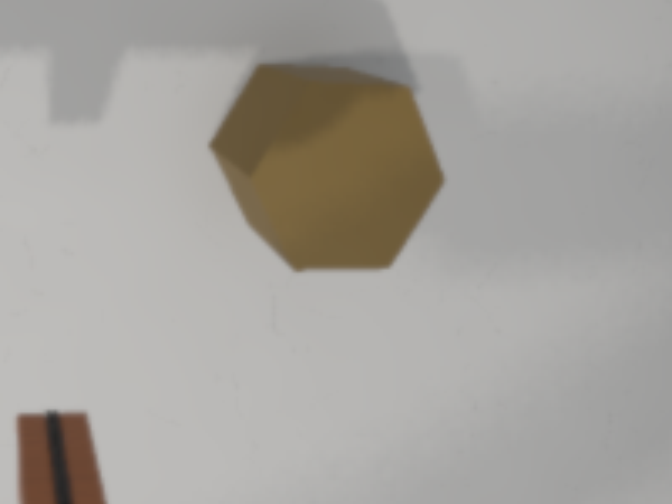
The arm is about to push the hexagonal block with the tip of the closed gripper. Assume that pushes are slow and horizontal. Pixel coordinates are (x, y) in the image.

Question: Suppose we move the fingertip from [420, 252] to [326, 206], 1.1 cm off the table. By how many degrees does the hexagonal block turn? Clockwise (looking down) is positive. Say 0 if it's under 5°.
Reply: 16
